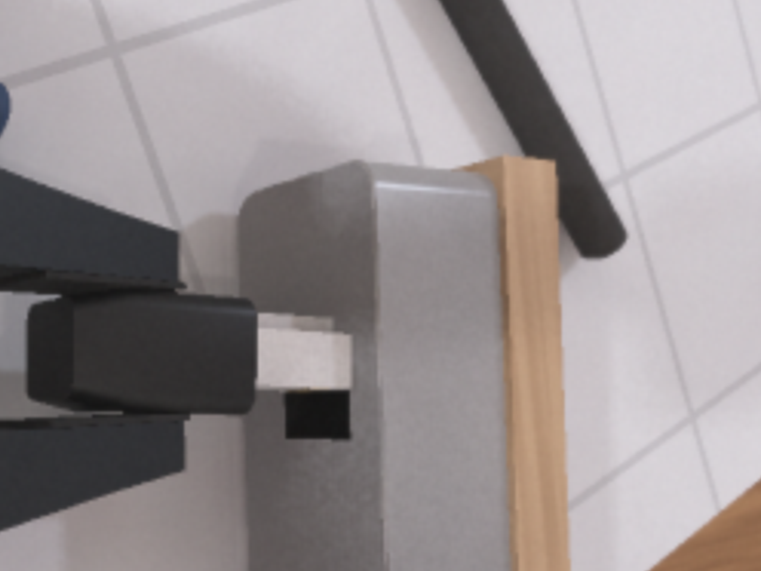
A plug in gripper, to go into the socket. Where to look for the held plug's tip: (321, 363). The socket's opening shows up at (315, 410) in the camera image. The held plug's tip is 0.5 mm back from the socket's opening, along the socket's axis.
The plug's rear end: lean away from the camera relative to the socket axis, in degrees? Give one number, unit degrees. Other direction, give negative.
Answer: 1

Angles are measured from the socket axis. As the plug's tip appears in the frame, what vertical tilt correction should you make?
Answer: Tip tilted up

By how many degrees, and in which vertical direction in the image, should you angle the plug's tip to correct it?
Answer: 3° up

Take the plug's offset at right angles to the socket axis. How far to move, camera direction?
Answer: 2 mm away from the camera.

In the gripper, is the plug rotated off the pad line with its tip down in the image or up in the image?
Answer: Down

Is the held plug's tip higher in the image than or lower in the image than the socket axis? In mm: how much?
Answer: Higher, 6 mm

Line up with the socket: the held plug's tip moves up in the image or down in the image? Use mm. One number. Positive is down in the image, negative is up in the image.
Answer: 6

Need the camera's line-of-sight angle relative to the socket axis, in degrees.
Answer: 49 deg

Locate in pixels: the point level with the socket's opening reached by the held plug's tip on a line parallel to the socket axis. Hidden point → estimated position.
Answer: (324, 363)

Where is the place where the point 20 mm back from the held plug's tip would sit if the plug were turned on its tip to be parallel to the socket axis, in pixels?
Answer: (188, 365)

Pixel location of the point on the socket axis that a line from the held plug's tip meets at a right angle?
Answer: (313, 410)
